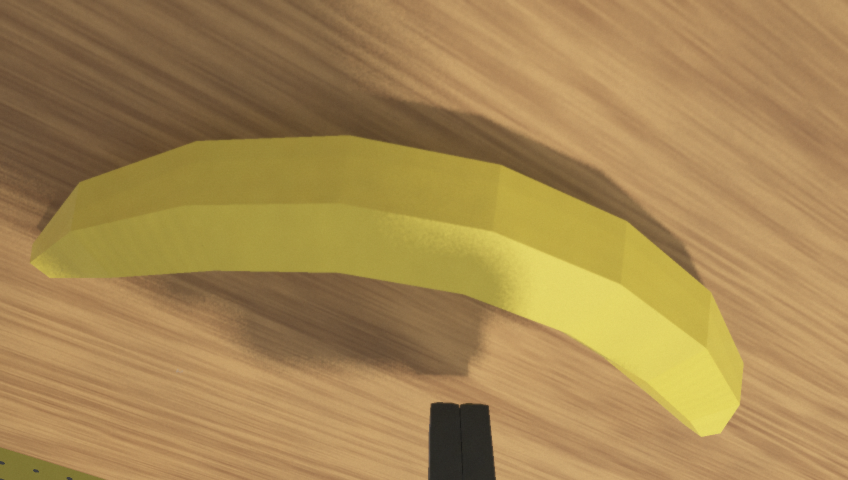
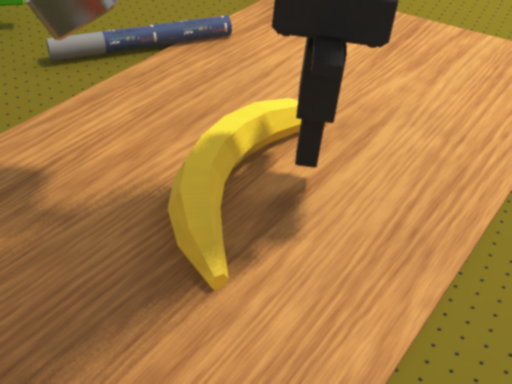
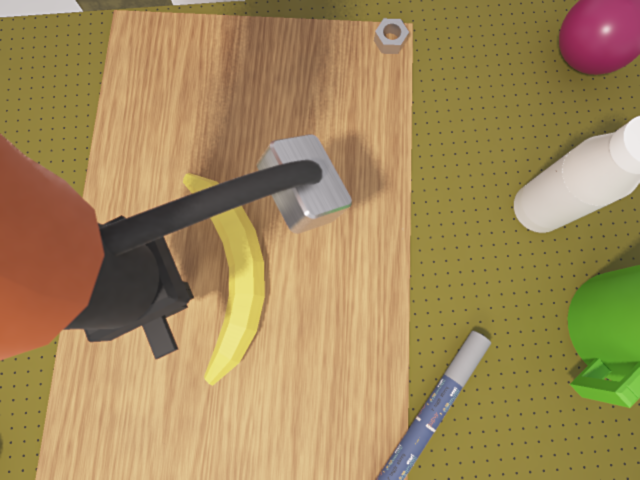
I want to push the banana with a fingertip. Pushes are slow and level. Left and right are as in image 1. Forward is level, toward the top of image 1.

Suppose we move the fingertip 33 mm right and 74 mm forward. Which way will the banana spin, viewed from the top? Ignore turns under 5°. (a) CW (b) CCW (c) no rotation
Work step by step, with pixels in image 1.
The push goes from [457, 413] to [671, 117].
In image 1, it goes mostly up.
The center of mass is at [455, 265]. Projected to the push's height, it's at [455, 271].
The push's line passes right of the center of mass.
Pushing up, right of the center of mass, turns it counterclockwise.
Answer: b
